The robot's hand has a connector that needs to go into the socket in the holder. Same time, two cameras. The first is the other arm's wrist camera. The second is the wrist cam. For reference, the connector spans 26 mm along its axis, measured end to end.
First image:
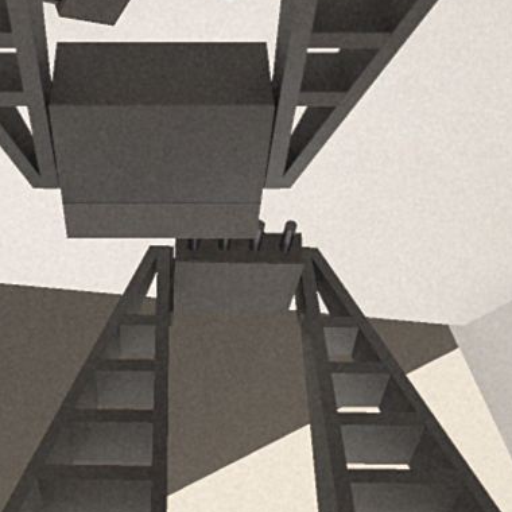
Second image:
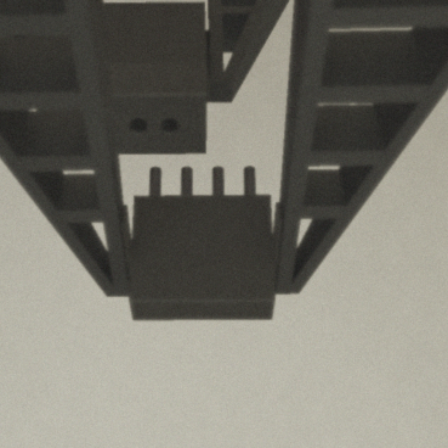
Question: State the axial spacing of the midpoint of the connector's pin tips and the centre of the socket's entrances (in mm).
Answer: 7.2 mm
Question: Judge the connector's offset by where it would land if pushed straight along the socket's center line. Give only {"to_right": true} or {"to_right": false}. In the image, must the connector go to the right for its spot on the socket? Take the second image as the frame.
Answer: {"to_right": false}
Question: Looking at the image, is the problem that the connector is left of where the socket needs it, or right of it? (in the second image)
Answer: It's right of it.
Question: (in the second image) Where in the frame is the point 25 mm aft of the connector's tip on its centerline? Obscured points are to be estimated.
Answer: (202, 304)
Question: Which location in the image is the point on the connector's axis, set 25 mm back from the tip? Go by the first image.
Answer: (230, 294)
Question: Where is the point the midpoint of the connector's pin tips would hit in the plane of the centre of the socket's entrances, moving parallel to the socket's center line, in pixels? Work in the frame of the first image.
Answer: (246, 193)
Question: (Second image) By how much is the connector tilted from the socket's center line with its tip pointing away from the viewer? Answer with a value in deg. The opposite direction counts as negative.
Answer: -9
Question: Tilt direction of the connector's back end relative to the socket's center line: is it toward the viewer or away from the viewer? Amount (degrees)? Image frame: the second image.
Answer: Away, 9°
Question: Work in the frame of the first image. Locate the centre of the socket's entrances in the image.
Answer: (161, 208)
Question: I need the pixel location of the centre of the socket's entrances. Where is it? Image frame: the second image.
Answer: (123, 126)
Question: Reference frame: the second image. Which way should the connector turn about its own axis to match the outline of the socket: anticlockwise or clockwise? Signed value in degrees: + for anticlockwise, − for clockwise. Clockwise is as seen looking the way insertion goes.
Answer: -1
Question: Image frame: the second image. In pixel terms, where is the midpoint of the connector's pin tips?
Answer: (202, 170)
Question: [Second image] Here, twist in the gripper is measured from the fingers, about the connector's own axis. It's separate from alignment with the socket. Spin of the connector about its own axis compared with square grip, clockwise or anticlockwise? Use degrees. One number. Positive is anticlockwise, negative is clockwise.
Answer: 0
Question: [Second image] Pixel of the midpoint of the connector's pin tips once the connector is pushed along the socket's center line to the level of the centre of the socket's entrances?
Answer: (202, 140)
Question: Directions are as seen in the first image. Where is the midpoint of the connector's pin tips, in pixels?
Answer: (243, 224)
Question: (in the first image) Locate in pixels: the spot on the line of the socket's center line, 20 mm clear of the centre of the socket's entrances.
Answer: (161, 286)
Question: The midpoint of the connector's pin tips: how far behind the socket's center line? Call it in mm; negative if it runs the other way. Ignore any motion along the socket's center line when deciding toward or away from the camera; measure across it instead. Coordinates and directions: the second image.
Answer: 2.2
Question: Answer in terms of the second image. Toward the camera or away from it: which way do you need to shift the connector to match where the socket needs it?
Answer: Toward
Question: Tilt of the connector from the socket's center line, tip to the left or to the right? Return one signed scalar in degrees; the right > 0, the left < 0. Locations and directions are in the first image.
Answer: 1
